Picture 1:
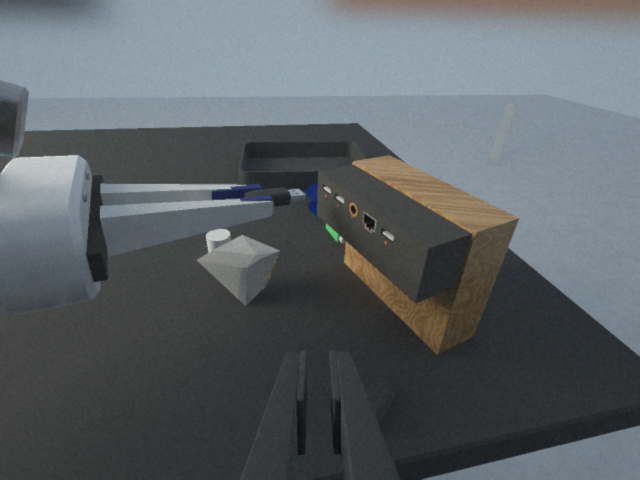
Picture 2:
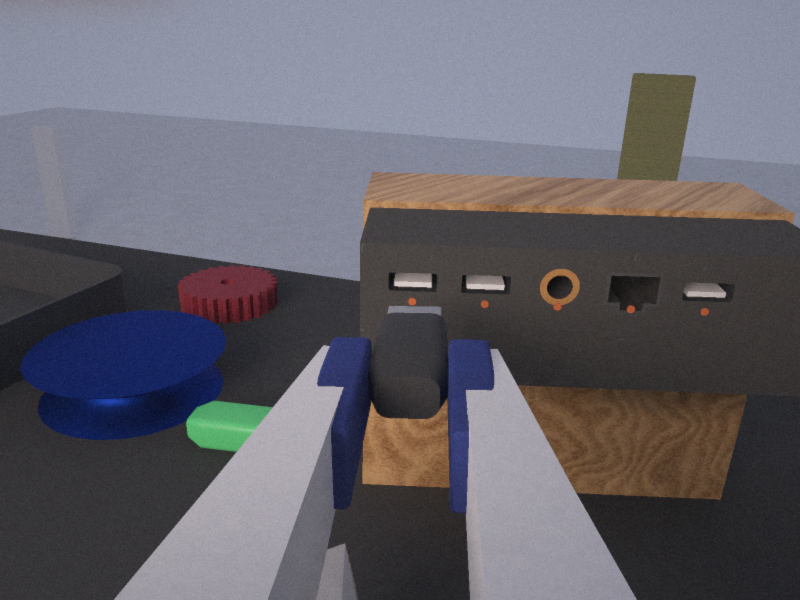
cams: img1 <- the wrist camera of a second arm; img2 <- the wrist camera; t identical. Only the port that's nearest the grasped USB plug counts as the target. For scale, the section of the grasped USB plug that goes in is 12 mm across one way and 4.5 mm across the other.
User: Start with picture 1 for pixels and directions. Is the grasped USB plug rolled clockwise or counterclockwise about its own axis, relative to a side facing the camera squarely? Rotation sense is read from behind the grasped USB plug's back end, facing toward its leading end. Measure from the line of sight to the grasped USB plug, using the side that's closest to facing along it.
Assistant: clockwise

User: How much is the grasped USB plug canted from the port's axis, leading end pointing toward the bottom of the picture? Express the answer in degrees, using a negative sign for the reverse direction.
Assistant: +5

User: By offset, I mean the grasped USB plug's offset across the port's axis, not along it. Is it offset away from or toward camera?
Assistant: Toward

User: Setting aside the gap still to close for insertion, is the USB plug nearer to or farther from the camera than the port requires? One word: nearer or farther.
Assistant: nearer

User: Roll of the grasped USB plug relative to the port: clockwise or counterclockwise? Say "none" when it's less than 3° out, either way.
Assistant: none

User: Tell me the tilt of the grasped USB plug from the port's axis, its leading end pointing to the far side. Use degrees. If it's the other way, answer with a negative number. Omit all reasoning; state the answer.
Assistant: +1

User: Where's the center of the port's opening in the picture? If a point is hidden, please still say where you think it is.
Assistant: (326, 189)

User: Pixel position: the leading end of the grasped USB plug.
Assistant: (301, 194)

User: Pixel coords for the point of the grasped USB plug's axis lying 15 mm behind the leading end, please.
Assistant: (283, 196)

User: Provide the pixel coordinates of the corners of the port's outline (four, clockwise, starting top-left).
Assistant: (322, 183), (330, 189), (330, 195), (322, 189)

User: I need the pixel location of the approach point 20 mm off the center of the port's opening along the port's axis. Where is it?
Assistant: (303, 194)

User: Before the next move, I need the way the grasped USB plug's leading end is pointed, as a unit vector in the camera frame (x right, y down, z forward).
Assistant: [0.88, -0.16, 0.45]

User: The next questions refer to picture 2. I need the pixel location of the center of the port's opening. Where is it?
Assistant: (412, 282)

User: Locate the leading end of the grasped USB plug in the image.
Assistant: (415, 315)

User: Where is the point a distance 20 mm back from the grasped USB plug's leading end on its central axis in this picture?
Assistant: (411, 348)

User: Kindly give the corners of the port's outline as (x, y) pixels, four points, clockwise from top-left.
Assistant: (388, 272), (437, 273), (436, 292), (388, 290)

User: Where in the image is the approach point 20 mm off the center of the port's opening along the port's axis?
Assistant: (411, 313)

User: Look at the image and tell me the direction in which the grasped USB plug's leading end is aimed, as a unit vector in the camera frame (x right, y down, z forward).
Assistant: [0.06, -0.32, 0.94]

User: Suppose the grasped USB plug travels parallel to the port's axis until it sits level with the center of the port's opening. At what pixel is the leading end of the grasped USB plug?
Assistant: (416, 281)

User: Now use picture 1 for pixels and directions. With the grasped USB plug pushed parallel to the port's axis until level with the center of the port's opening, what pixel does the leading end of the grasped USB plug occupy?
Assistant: (326, 189)

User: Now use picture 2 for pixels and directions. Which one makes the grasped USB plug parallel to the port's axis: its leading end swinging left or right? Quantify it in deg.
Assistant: left, 1°

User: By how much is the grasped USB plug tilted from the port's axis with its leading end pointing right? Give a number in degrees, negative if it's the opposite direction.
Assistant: +1
